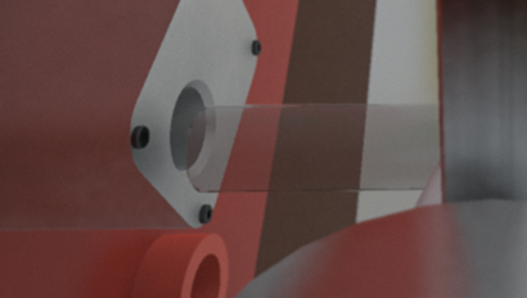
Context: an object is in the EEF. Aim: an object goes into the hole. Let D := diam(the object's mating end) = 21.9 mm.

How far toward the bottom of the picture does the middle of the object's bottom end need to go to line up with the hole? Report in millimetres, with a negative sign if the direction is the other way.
-5.3

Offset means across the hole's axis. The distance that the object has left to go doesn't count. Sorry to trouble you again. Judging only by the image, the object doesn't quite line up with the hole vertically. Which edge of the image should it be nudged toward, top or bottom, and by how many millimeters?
Top, 5.3 mm

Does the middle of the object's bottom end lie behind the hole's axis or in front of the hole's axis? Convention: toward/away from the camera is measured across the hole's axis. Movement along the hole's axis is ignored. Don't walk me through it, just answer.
In front

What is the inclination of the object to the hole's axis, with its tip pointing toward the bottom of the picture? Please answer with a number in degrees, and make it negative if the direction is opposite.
0
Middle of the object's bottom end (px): (203, 148)
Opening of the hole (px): (194, 128)
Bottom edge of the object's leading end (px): (200, 188)
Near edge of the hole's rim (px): (174, 127)
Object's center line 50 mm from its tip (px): (399, 146)
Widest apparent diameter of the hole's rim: 84 px
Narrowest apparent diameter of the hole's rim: 38 px
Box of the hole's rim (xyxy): [173, 86, 212, 170]
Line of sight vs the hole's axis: 65°
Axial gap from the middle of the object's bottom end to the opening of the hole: 7.9 mm
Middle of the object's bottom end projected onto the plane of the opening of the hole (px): (172, 148)
